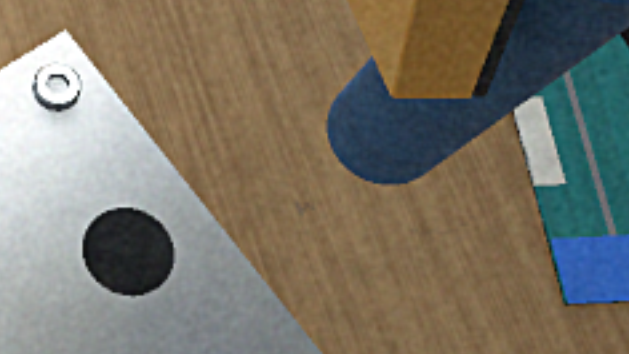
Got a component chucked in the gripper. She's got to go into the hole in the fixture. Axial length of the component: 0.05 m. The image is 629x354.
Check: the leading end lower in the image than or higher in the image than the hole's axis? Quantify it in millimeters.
0.5 mm lower

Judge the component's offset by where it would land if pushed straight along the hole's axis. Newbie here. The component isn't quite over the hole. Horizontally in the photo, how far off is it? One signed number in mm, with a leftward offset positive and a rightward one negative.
-15.6 mm

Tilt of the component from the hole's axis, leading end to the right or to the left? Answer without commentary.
right

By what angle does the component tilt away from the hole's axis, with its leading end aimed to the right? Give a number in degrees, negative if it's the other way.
5.2

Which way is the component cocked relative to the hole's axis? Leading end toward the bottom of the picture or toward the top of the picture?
up

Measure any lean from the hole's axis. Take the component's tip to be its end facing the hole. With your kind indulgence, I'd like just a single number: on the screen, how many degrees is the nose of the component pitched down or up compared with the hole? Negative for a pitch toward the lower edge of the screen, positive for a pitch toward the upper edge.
+7.5°
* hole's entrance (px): x=128, y=251
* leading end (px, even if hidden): x=382, y=132
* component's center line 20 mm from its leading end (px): x=452, y=69
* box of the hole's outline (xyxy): [82, 207, 174, 296]
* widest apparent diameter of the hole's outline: 95 px
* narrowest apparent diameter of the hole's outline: 86 px
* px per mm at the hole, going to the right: 9.0
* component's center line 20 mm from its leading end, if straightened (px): x=471, y=35
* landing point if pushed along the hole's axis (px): x=269, y=254
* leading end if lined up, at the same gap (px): x=202, y=128
